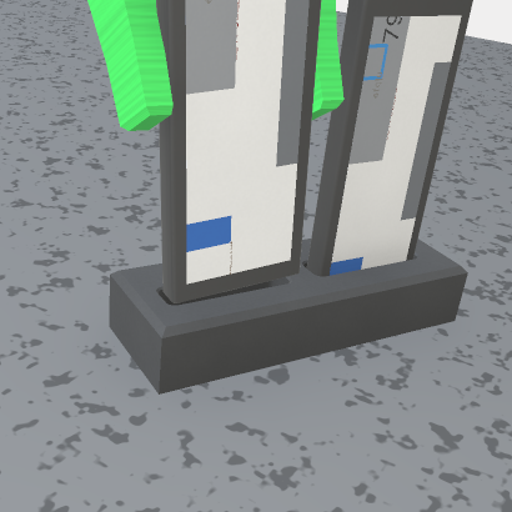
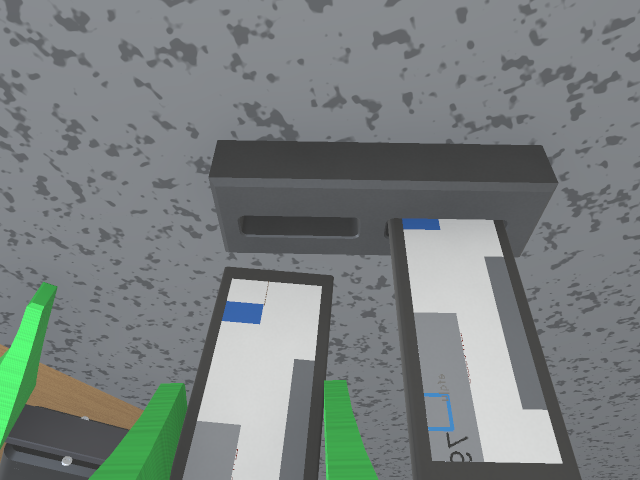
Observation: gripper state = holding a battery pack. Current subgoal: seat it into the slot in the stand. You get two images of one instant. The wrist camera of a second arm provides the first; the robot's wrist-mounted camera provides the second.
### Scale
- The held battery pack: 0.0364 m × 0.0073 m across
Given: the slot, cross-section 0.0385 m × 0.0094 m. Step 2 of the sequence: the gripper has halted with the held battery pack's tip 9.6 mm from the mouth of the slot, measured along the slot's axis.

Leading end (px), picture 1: x=232, y=282
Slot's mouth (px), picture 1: x=225, y=285
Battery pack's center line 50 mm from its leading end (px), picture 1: x=238, y=87
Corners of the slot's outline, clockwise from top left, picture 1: x=155, y=288, x=275, y=267, x=292, y=281, x=170, y=305
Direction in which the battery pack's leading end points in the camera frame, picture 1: [-0.02, 0.86, 0.51]
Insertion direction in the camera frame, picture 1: [-0.08, 0.86, 0.50]
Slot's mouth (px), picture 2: x=299, y=227
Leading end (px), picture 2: x=279, y=276
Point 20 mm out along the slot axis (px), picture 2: x=296, y=277
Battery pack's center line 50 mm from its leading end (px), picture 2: x=254, y=426
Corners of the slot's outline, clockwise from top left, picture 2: x=238, y=216, x=359, y=218, x=357, y=237, x=242, y=235
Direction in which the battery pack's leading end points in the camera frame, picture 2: [0.08, -0.75, 0.65]
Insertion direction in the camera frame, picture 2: [0.02, -0.77, 0.64]
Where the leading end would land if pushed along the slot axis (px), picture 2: x=281, y=254
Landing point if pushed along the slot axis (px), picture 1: x=229, y=314
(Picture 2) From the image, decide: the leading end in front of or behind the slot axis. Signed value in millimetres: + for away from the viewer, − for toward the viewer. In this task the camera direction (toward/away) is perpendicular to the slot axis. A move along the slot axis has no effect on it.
14.8
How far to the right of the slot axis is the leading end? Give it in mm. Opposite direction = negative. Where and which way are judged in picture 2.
-5.4
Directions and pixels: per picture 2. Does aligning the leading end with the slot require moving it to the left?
No
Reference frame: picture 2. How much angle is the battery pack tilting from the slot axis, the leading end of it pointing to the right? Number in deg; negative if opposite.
4
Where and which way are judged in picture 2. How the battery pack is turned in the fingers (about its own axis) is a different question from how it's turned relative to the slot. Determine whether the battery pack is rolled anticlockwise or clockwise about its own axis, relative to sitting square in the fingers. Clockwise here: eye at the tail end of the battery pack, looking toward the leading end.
Clockwise
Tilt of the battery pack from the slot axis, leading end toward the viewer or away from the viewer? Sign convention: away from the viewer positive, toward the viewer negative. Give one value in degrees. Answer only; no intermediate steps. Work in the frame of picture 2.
1
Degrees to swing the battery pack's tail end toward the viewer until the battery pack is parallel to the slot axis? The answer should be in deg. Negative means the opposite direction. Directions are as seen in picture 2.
-1
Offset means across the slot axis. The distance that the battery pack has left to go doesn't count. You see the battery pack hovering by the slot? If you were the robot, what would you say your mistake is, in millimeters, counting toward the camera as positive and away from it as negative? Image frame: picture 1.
+15.6 mm
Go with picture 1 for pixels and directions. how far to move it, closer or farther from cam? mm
farther, 15.6 mm
